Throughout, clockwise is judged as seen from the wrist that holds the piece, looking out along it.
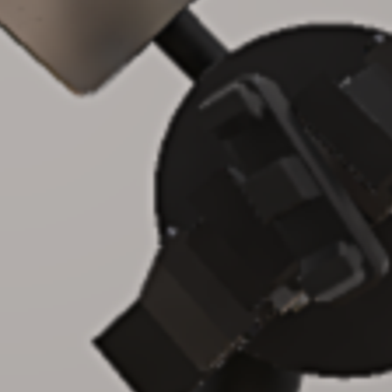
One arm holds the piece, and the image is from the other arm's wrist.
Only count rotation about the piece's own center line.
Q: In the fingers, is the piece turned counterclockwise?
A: yes

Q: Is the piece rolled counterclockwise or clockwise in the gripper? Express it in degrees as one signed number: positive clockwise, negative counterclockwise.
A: -12
